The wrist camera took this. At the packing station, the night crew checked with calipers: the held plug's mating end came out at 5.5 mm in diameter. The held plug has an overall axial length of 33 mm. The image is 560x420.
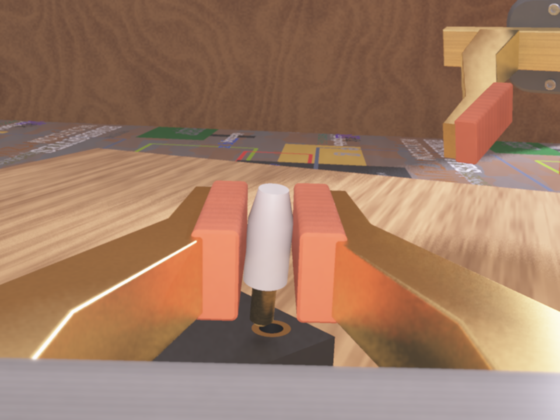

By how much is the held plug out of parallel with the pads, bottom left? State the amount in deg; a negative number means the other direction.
3

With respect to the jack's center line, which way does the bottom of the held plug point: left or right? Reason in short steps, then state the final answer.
Bottom at (261, 321)
30 mm back along its center line: (272, 200)
If it were straight, that would be at (264, 193)
The difference has a component of 8.1 px right
At about 4.68 px/mm, that's 8.1 / 4.68 = 1.7 mm
Its tail end leans asin(1.7 / 30) = 3° that way, so its bottom points left
Answer: Left

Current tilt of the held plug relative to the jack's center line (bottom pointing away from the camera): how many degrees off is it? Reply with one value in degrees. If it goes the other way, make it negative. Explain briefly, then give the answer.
If it were straight, the held plug would be seen about 66° from end-on
It's seen about 57° from end-on
Its tail end leans 66 - 57 = 9° closer to the camera, so its bottom points farther from the camera
Answer: 9

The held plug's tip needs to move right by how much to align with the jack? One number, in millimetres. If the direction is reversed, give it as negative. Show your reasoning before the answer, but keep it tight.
Bottom at (261, 321), jack at (271, 328)
Gap along the axis ≈ 2.9 mm
Pushed straight in, it lands at (260, 333)
Its miss has a component of 10.1 px left
Scale that way ≈ 4.31 px/mm
Offset = 10.1 / 4.31 = 2.3 mm
Answer: 2.3

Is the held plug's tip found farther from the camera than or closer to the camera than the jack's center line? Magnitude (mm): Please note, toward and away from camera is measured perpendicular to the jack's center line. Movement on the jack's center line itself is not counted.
2.8 mm closer

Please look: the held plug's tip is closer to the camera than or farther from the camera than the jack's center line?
Closer
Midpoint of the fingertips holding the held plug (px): (270, 216)
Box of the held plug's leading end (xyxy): [252, 317, 269, 326]
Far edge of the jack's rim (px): (271, 323)
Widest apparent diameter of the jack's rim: 25 px
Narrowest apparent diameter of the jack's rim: 10 px
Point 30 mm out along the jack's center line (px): (275, 203)
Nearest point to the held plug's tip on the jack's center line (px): (271, 316)
